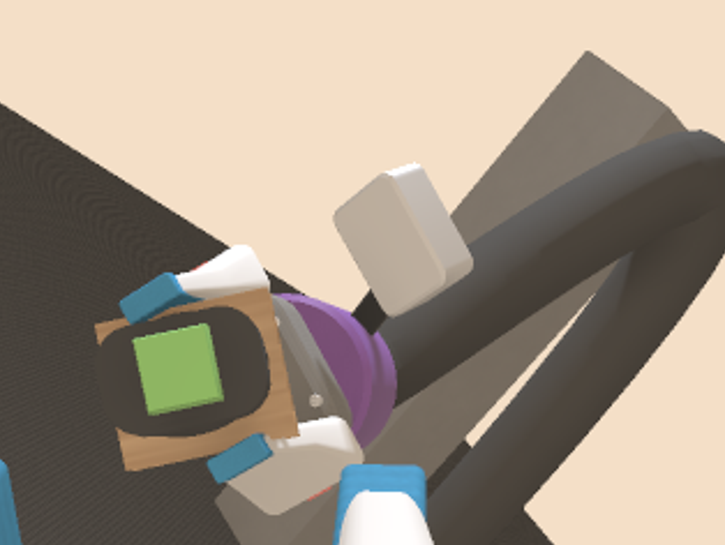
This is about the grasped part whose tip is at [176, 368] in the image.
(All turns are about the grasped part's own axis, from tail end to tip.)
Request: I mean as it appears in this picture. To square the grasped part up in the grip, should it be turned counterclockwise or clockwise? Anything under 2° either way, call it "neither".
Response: counterclockwise
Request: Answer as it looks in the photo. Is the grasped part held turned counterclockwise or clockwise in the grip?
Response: clockwise
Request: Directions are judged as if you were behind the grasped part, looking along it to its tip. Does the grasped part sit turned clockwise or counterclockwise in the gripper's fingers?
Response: counterclockwise
